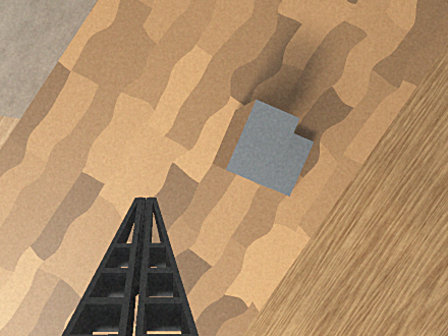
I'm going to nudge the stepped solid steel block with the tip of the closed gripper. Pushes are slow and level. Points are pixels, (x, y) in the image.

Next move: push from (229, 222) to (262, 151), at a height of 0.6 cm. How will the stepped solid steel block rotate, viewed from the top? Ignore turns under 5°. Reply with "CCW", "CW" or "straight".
CCW
